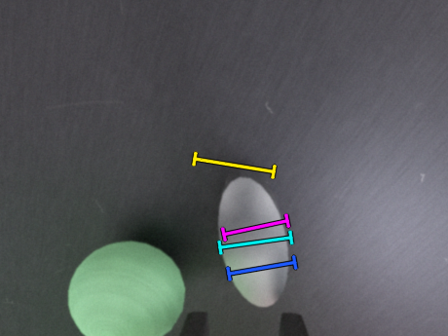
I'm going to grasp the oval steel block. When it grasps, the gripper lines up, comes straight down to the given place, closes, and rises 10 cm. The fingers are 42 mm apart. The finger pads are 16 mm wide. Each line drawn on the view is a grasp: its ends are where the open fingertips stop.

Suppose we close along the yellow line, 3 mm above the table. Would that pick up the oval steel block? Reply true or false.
false
